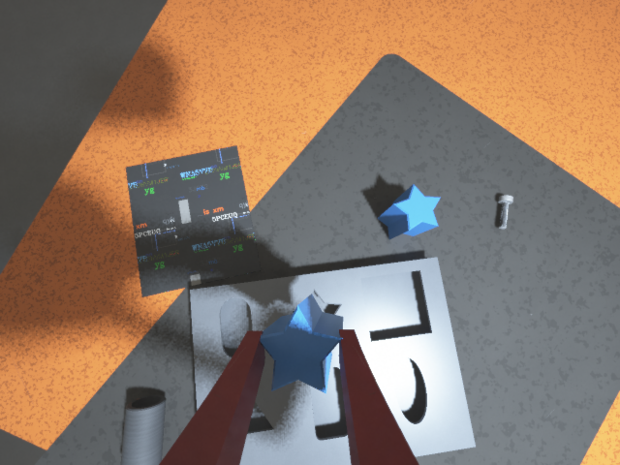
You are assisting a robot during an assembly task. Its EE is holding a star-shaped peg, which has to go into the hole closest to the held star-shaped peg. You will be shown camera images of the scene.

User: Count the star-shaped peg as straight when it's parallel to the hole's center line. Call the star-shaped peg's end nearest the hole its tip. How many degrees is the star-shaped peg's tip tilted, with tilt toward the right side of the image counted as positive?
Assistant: 8°

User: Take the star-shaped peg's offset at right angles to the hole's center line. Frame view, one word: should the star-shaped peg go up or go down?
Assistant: down

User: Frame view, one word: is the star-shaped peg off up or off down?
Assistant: up

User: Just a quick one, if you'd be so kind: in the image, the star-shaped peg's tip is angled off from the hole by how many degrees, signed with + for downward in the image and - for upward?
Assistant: -3°

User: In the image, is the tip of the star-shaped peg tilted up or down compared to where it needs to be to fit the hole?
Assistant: up

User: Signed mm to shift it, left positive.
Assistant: -5.4 mm

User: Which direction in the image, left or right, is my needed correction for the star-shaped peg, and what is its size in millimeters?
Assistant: Right, 5.4 mm

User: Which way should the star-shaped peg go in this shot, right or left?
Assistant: It should go right.

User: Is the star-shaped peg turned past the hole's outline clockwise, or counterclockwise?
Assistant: clockwise
